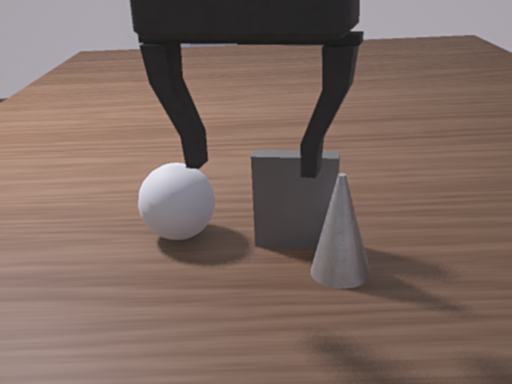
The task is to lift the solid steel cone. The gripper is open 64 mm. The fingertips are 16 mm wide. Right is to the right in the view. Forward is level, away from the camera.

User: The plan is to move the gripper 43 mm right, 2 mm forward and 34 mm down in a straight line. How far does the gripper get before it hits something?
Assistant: All the way
